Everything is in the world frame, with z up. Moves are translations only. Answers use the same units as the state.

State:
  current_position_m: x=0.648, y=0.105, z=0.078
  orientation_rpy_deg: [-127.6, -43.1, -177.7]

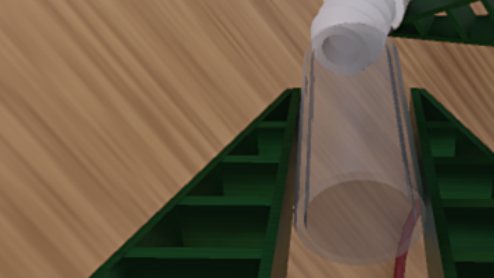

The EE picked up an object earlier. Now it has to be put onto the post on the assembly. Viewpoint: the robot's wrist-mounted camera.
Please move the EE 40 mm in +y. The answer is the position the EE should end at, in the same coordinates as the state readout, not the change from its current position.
x=0.648, y=0.145, z=0.078
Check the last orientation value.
[-127.6, -43.1, -177.7]
